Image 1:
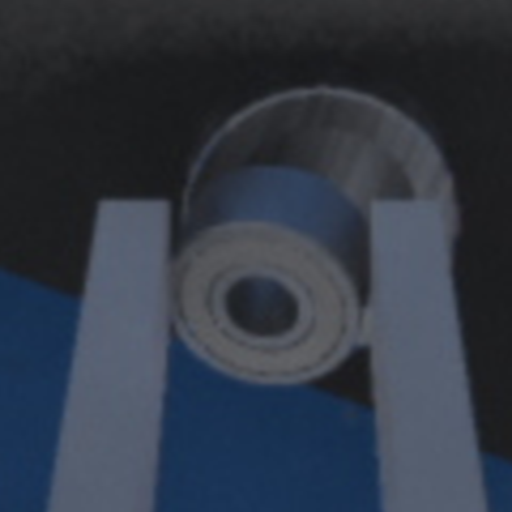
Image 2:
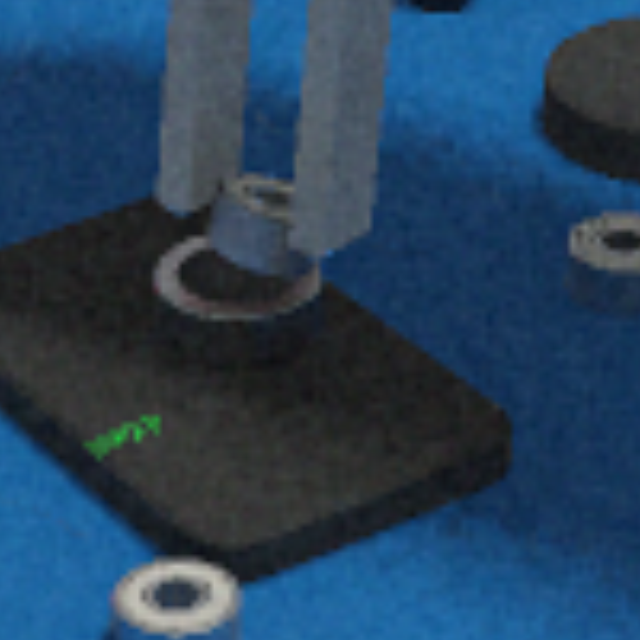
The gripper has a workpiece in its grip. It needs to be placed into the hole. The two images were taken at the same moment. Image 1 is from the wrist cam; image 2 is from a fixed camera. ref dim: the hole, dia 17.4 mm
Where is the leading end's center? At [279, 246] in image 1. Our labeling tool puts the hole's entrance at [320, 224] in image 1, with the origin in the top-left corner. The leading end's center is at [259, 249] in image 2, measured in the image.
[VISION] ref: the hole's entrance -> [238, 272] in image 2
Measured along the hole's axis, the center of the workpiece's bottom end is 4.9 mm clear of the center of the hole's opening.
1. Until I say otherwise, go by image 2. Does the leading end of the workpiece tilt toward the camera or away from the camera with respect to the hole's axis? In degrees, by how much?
toward, 8 deg
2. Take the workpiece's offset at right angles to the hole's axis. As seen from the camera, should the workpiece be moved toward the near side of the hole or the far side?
far
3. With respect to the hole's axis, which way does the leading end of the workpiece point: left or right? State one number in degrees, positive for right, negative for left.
-18
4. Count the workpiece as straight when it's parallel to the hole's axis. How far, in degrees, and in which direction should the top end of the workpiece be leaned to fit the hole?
18° to the left
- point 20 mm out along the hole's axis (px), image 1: [325, 319]
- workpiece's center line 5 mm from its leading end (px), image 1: [268, 284]
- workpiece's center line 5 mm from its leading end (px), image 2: [271, 217]
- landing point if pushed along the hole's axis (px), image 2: [259, 279]
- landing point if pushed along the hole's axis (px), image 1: [279, 225]
